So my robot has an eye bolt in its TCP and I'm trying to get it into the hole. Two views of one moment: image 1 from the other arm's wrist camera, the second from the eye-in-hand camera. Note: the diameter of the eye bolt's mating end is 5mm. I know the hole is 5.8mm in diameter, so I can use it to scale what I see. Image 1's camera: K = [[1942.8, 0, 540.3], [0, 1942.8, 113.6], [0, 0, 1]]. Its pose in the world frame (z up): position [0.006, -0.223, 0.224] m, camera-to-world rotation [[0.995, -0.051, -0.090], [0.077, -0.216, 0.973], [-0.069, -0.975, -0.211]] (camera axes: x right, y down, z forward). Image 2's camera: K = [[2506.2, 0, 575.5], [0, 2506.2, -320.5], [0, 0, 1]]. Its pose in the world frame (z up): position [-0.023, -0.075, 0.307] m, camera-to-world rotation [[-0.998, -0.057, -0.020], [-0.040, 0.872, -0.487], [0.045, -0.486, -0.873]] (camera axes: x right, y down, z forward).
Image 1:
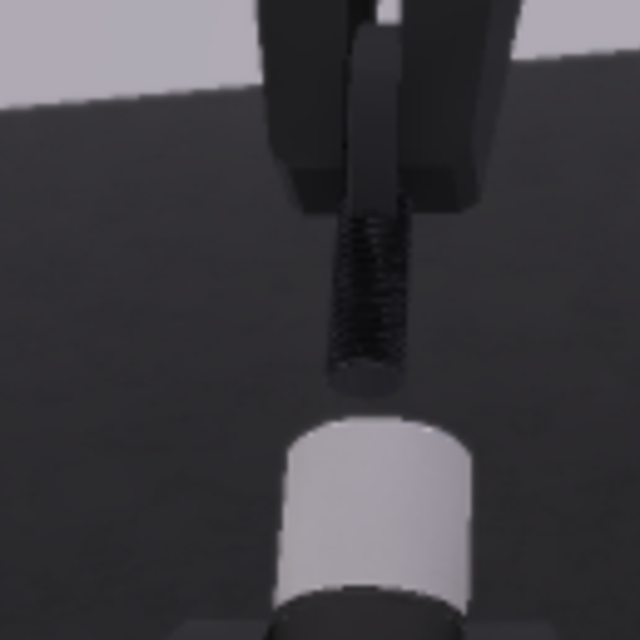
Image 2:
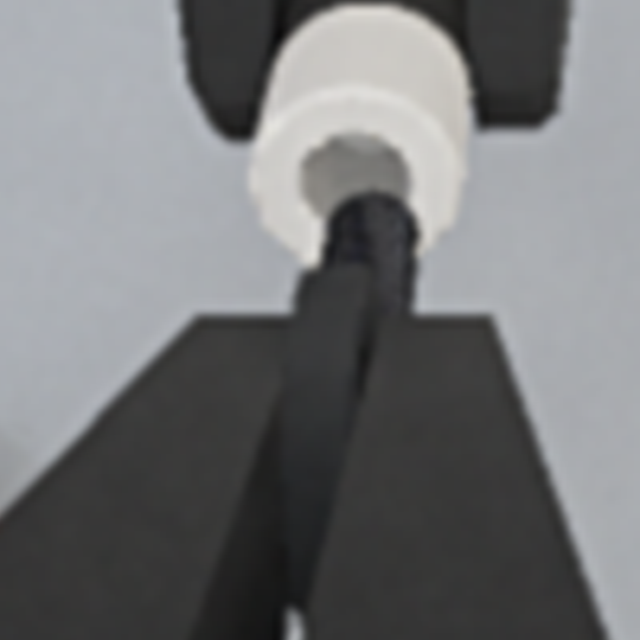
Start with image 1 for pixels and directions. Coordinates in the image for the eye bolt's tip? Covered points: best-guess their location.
[363, 382]
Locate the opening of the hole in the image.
[380, 455]
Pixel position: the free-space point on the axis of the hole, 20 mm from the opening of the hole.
[397, 174]
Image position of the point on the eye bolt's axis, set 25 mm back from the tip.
[385, 53]
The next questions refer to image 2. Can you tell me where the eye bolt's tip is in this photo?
[373, 231]
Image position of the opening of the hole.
[355, 185]
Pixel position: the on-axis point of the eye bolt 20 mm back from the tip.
[337, 473]
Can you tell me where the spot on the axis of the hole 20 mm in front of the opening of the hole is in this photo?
[318, 409]
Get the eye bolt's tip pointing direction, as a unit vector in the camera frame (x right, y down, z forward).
[0.00, -0.30, 0.95]
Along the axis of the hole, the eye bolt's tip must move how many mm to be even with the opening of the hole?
5 mm
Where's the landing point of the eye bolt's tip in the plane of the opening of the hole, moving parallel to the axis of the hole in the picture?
[380, 184]
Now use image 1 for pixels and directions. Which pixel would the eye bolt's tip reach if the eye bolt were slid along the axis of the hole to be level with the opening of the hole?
[359, 454]
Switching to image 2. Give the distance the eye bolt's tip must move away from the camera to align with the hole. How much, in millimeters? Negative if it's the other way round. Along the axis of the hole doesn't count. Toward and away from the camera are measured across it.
0
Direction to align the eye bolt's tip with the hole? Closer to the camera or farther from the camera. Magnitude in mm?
0 mm
